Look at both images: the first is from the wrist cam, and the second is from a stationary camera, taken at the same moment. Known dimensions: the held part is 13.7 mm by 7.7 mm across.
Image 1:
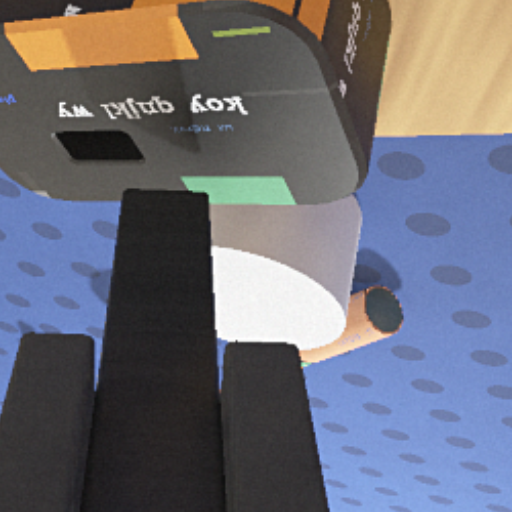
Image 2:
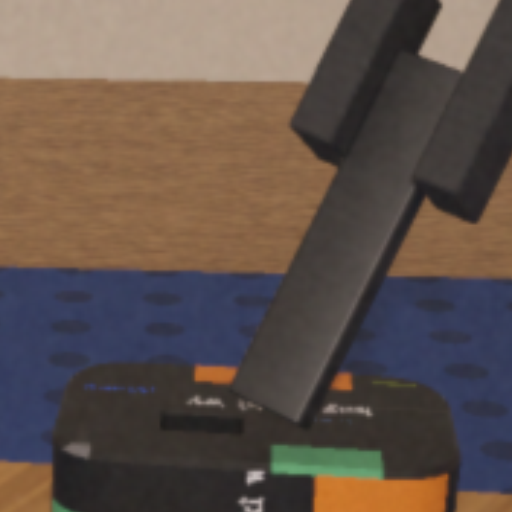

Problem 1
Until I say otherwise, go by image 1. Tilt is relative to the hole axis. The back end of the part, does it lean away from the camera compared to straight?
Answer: No
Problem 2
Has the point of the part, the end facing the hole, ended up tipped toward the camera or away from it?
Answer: Away from it
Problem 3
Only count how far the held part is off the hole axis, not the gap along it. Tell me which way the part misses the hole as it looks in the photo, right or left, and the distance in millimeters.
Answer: Right, 13.5 millimeters
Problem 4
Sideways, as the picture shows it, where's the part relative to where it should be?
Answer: Too far right
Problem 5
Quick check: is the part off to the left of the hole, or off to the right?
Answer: It's off to the right.
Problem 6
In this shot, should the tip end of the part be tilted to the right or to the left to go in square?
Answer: It should be tilted to the right.
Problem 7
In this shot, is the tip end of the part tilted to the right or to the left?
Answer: It's tilted to the left.
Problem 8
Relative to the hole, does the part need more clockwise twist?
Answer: No.
